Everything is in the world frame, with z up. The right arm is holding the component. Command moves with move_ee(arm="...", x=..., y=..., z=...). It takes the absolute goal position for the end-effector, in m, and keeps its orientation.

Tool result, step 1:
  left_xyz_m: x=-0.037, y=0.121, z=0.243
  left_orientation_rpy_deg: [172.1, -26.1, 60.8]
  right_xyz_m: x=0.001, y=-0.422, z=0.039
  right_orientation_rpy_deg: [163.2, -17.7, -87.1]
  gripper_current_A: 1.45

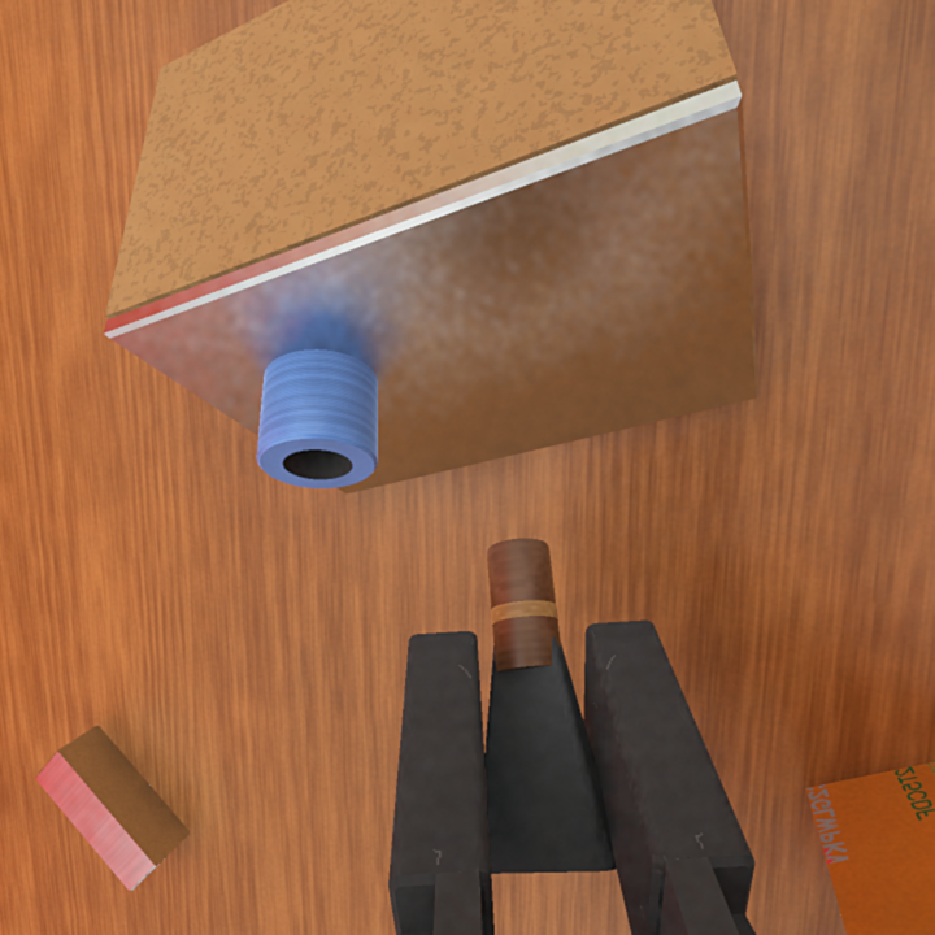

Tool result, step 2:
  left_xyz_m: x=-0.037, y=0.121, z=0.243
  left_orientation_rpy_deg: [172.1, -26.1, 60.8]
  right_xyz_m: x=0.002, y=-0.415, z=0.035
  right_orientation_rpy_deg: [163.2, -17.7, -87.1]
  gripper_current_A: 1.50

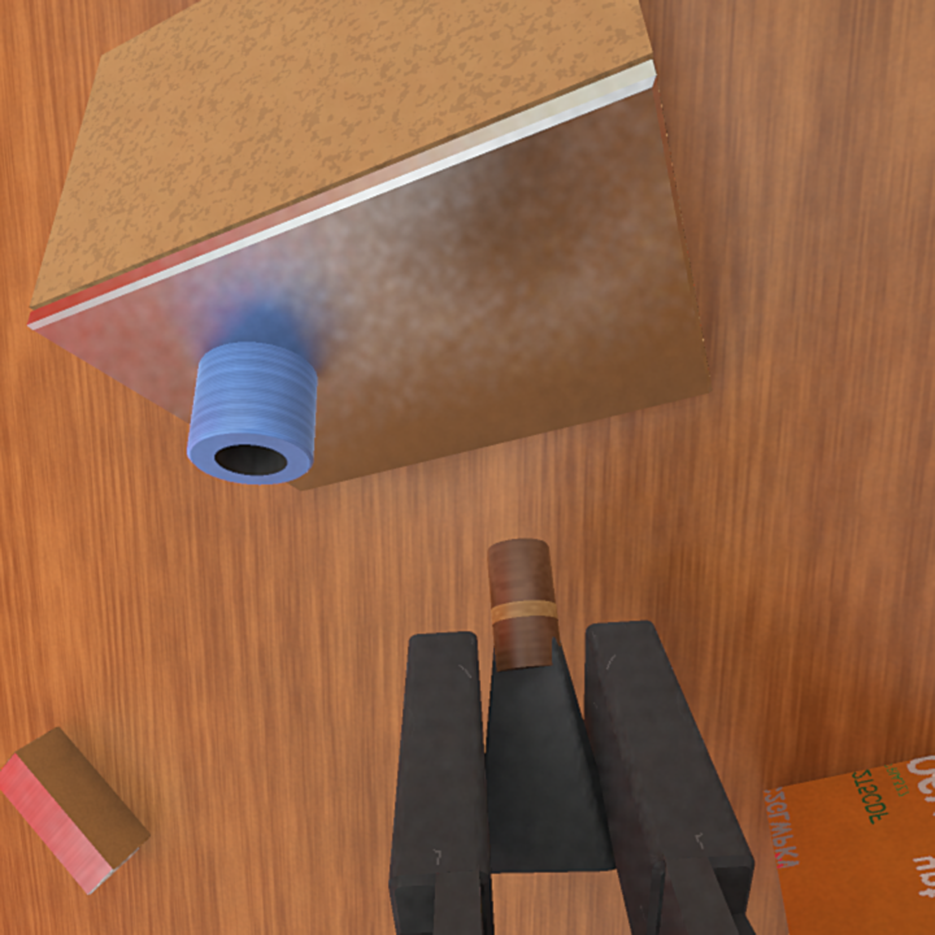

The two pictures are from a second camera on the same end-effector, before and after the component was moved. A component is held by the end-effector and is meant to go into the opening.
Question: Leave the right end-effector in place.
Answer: move_ee(arm="right", x=0.002, y=-0.415, z=0.035)
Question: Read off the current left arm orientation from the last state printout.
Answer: [172.1, -26.1, 60.8]
